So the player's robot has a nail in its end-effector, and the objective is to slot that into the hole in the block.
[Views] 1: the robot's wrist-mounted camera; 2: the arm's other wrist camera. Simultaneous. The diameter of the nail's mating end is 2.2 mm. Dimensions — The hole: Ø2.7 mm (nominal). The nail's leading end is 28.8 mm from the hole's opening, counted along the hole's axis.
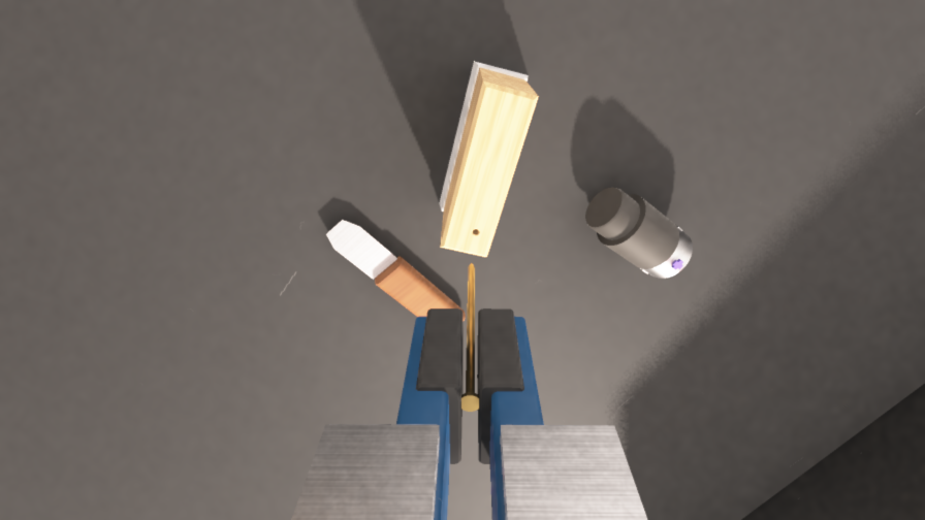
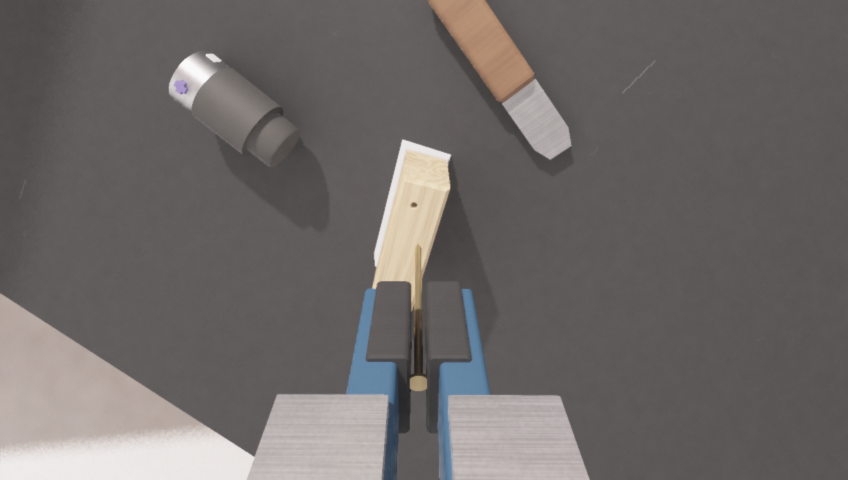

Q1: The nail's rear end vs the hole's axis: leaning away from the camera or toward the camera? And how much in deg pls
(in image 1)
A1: Toward, 2°

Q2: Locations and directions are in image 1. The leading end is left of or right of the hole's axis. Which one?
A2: Left

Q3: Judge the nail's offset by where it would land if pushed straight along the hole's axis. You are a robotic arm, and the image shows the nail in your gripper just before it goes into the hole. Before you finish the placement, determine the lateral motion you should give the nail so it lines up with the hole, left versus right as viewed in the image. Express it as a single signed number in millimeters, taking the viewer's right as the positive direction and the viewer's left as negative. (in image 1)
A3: +2.1 mm

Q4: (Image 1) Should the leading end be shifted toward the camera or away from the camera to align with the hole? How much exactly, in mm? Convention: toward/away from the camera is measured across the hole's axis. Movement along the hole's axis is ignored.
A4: Away, 2.5 mm
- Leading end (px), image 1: (471, 263)
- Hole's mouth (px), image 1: (475, 232)
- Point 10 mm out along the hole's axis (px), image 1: (476, 243)
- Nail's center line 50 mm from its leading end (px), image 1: (470, 360)
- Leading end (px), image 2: (418, 243)
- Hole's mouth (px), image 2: (414, 205)
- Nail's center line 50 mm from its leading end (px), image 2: (418, 341)
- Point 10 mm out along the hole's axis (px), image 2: (413, 215)
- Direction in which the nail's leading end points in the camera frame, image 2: [0.00, -0.47, 0.88]
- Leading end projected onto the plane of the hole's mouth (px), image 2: (419, 211)
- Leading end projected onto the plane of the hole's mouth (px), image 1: (470, 227)

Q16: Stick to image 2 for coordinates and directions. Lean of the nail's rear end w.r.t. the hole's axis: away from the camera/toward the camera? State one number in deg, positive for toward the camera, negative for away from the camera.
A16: -2

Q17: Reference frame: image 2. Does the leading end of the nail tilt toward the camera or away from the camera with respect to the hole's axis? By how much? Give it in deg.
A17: Toward, 2°
